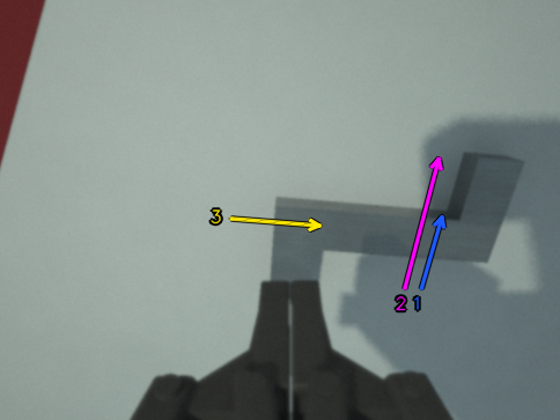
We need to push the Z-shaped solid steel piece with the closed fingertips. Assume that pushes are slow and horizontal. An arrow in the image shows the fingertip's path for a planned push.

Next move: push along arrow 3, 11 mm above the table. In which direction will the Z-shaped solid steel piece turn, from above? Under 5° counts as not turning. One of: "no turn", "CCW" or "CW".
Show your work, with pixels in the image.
The push goes from [231, 218] to [319, 225].
In the image, it goes mostly right.
The center of mass is at [382, 229].
The push's line passes through the center of mass.
Pushing right, through the center of mass, slides it with almost no turn.
Answer: no turn
